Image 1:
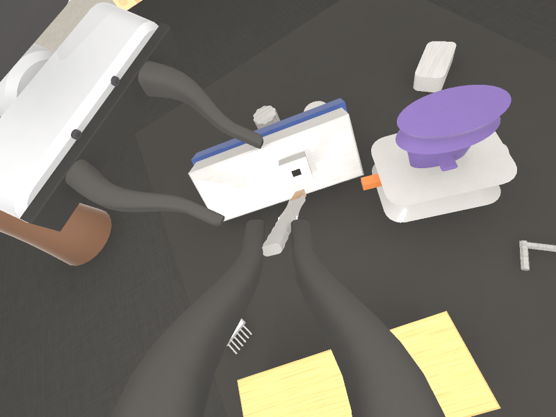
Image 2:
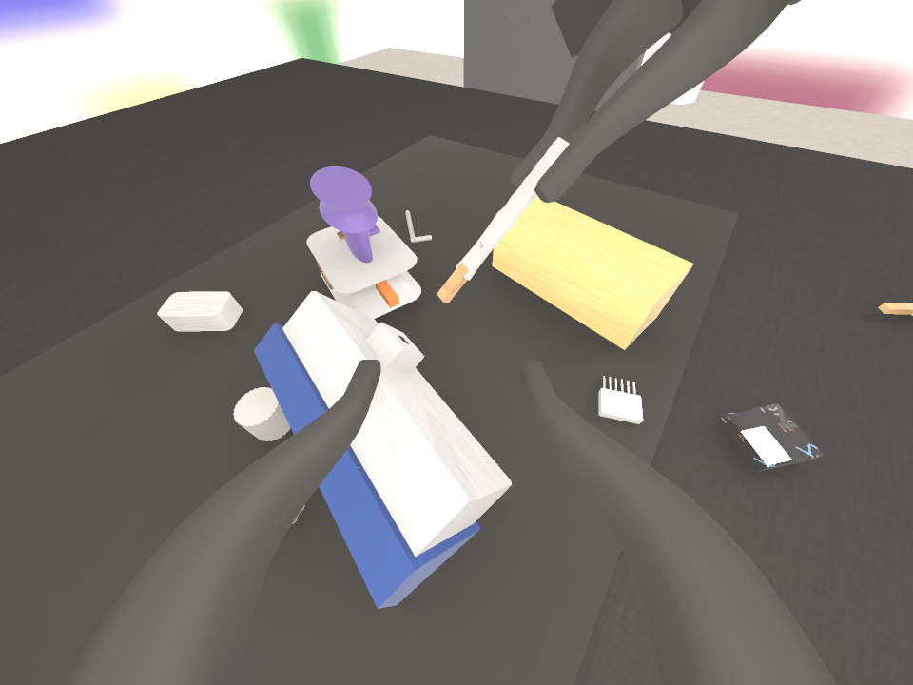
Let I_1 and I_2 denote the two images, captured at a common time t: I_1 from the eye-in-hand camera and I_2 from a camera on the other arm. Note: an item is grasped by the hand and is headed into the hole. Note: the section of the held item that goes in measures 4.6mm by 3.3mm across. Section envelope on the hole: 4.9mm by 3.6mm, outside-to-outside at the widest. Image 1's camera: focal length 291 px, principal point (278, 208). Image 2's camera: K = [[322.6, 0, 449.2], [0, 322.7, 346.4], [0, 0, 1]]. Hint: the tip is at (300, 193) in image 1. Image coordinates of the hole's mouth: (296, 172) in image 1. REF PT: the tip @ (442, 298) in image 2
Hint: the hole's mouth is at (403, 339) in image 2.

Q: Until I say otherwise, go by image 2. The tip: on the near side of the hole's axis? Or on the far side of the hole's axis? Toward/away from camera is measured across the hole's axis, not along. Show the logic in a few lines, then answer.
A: Image 2: tip at (442, 298), hole at (403, 339)
Image 1: tip at (300, 193), hole at (296, 172)
Let g be the gap along the axis, d the offset away from image 2's camera, and s the offset to the right in image 2
s ≈ 1.3 mm
In image 2 it looks 21.2 mm out along the axis: 0.98 g + 0.21 d = 21.2
In image 1 it looks 0.7 mm across the axis (right is positive): 0.74 d - 0.67 s = 0.7
Solving: g = 21.2 mm, d = 2.1 mm
Final answer: far side
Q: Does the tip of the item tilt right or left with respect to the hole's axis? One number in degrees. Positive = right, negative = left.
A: 2
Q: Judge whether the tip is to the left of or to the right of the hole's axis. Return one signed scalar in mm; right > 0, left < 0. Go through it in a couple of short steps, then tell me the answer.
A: Tip at (442, 298), hole at (403, 339)
Gap along the axis ≈ 21.3 mm
Pushed straight in, it lands at (406, 340)
Its miss has a component of 3.5 px right
Scale that way ≈ 2.63 px/mm
Offset = 3.5 / 2.63 = 1.3 mm
Final answer: 1.3
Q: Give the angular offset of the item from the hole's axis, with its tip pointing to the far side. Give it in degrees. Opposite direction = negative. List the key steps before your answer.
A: If it were straight, the item would be seen about 88° from end-on
It's seen about 72° from end-on
Its tail end leans 88 - 72 = 16° to the near side, so its tip points to the far side
Final answer: 16
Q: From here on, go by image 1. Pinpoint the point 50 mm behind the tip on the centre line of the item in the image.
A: (280, 233)
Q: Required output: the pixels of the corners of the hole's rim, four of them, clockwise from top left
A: (291, 171), (299, 168), (301, 174), (293, 177)
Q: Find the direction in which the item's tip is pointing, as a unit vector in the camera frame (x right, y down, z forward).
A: [0.21, -0.31, 0.93]
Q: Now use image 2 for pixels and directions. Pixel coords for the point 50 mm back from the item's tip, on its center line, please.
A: (536, 180)
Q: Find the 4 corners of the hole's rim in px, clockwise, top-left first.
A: (397, 334), (402, 337), (409, 344), (404, 342)
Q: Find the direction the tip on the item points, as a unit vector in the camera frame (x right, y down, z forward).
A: [-0.60, 0.69, 0.40]
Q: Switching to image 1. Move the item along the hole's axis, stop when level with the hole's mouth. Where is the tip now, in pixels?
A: (298, 176)
